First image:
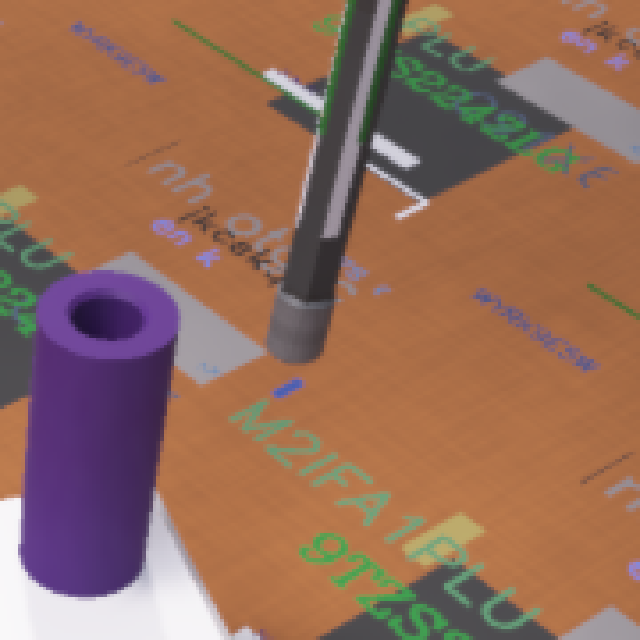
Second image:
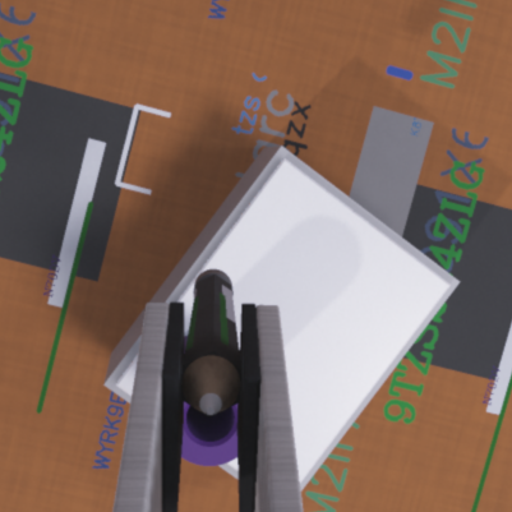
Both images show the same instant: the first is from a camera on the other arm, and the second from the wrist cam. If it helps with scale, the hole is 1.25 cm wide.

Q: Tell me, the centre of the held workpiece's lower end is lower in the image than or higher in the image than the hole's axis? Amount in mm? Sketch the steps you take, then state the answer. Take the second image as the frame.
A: Leading end at (213, 287), hole at (210, 419)
Gap along the axis ≈ 9.5 mm
Pushed straight in, it lands at (211, 282)
Its miss has a component of 136.7 px toward the top of the picture
Scale that way ≈ 3.89 px/mm
Offset = 136.7 / 3.89 = 35.1 mm
=> 35.1 mm higher
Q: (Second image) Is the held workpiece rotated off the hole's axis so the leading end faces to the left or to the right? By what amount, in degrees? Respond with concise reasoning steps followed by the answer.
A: Leading end at (213, 287)
50 mm back along its center line: (212, 320)
If it were straight, that would be at (228, 321)
The difference has a component of 15.3 px to the left
At about 5.2 px/mm, that's 15.3 / 5.2 = 2.9 mm
Its rear end leans asin(2.9 / 50) = 3° that way, so its leading end points to the right
=> 3° right
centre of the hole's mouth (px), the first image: (108, 314)
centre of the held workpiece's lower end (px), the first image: (292, 351)
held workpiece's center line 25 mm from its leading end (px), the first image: (326, 212)
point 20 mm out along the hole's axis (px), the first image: (119, 213)
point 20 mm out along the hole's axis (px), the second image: (215, 441)
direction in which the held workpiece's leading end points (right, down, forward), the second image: [-0.02, -0.11, 0.99]
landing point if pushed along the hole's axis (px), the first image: (283, 398)
